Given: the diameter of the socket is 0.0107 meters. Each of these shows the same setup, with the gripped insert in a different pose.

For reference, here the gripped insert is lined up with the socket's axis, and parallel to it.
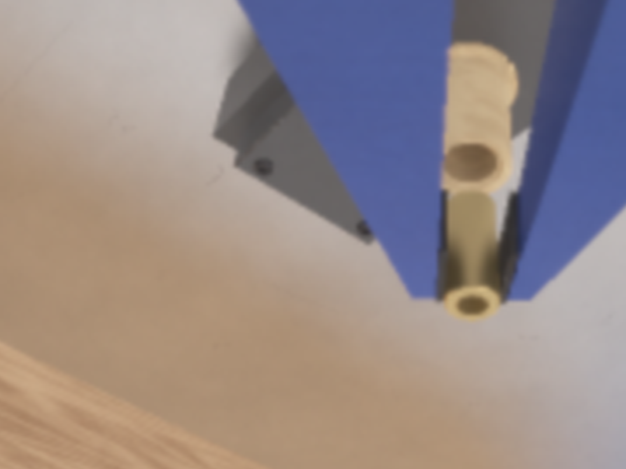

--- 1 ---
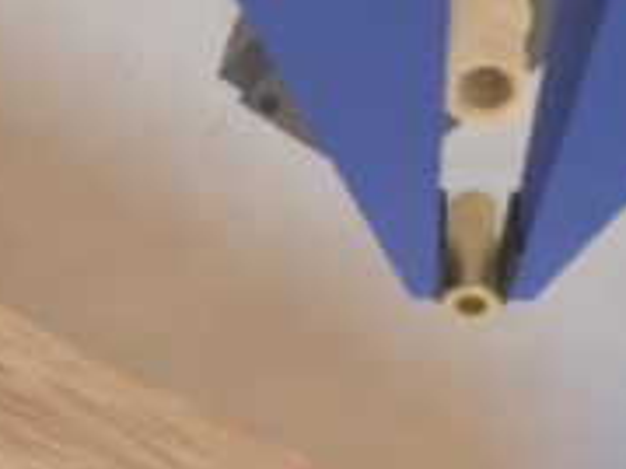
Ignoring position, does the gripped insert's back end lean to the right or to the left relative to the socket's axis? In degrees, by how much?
Left, 2°
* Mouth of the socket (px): (484, 92)
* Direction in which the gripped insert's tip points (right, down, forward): [0.04, -0.85, 0.53]

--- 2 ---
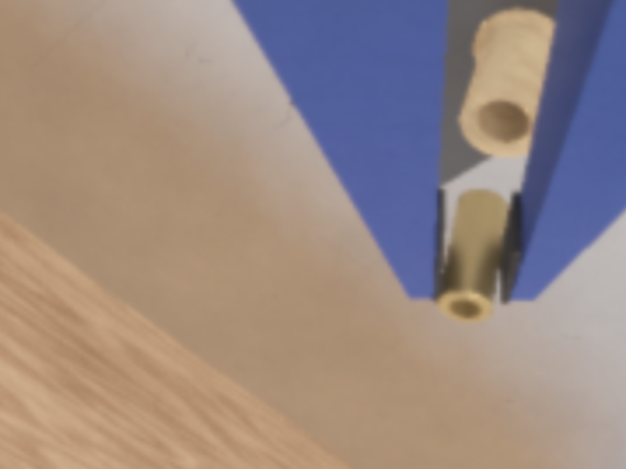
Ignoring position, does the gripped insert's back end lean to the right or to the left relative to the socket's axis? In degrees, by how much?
Right, 4°
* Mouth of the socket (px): (502, 125)
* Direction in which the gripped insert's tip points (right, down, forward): [0.15, -0.88, 0.45]

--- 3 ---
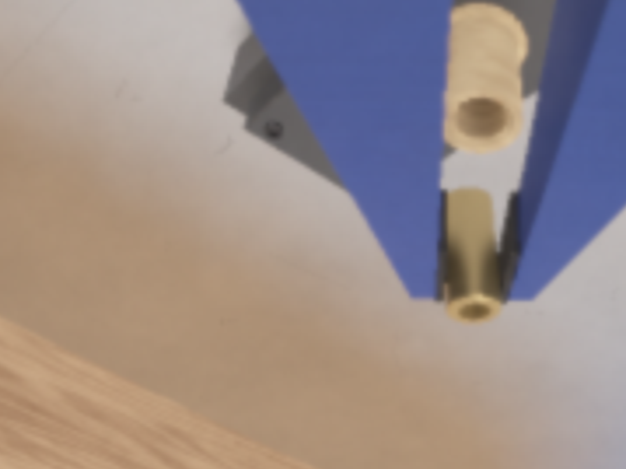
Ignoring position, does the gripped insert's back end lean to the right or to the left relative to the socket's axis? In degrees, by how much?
Right, 2°
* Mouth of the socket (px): (481, 122)
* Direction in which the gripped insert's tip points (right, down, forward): [-0.05, -0.91, 0.40]

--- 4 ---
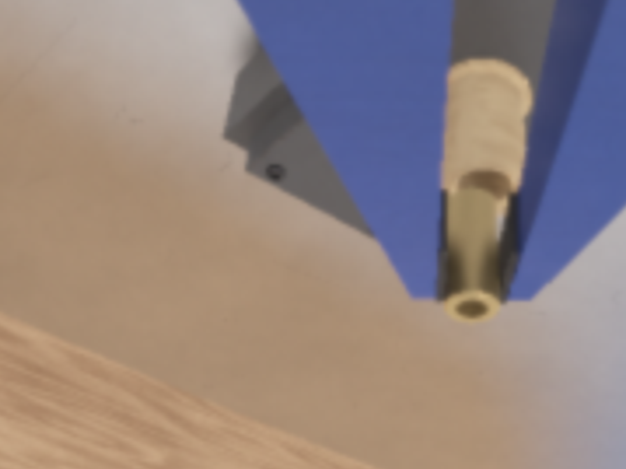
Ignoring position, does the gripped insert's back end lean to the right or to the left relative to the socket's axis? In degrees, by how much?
0°
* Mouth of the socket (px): (484, 191)
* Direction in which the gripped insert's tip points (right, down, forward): [0.01, -0.88, 0.47]

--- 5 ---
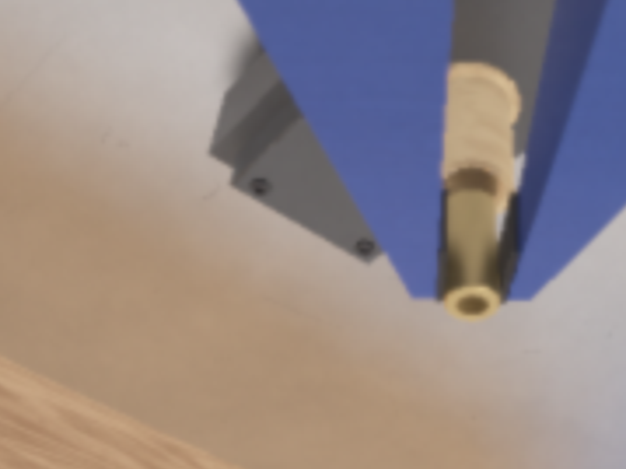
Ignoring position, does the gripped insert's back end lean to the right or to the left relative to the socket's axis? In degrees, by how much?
0°
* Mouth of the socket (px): (470, 191)
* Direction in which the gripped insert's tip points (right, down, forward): [0.00, -0.84, 0.54]

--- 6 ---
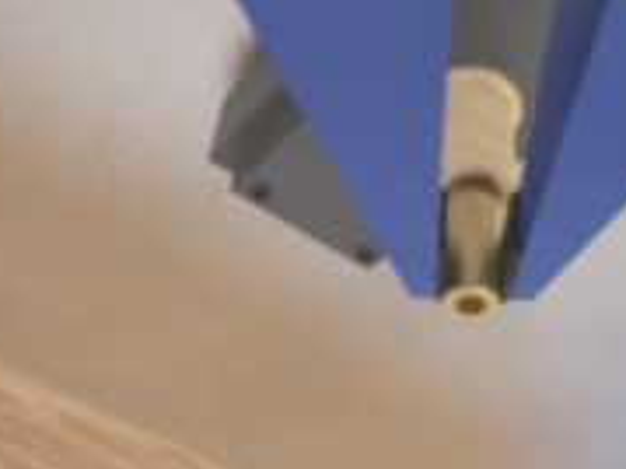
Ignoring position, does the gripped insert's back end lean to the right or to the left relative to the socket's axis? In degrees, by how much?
Left, 2°
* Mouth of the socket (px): (473, 198)
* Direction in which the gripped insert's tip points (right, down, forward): [0.03, -0.84, 0.54]

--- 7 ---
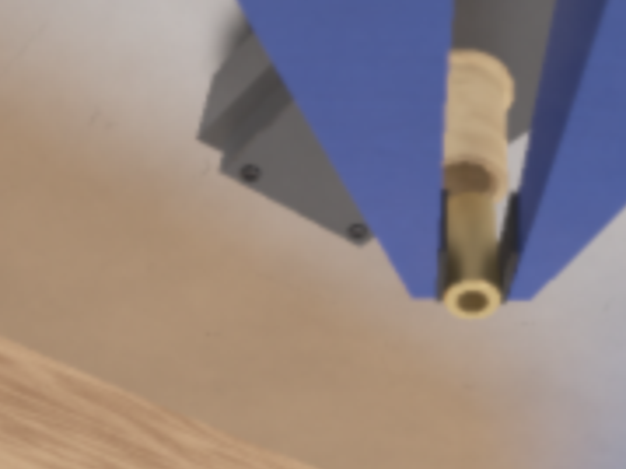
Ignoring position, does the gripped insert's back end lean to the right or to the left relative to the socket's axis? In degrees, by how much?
0°
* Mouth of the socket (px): (463, 185)
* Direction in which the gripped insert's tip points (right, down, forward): [0.00, -0.80, 0.60]
